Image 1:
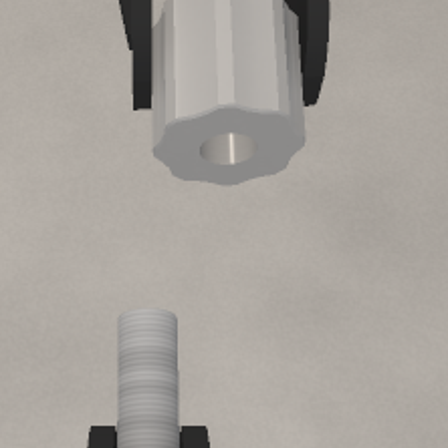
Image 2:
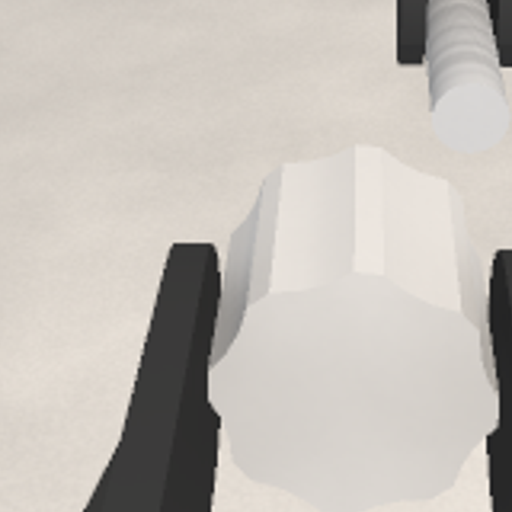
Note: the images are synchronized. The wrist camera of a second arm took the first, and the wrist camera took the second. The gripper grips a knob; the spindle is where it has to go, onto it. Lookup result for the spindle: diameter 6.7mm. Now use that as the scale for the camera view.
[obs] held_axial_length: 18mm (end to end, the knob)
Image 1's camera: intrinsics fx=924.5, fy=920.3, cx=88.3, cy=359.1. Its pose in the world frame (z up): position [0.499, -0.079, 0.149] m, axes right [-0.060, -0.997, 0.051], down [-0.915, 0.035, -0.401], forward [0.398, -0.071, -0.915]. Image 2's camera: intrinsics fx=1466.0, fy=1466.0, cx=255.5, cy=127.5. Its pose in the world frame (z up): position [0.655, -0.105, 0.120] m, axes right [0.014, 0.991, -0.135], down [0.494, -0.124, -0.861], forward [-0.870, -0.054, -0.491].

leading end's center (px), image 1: (228,149)
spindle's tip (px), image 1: (147,319)
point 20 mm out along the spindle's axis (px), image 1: (146,166)
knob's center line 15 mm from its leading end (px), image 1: (224,46)
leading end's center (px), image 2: (354,255)
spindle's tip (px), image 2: (470,118)
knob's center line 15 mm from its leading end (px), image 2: (352,372)
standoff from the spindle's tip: 22.5 mm
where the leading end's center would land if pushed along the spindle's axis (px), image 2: (355,122)
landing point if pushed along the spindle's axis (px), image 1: (235,320)

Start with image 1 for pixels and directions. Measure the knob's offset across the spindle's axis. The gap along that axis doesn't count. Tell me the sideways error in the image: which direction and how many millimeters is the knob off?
Right, 9.9 mm
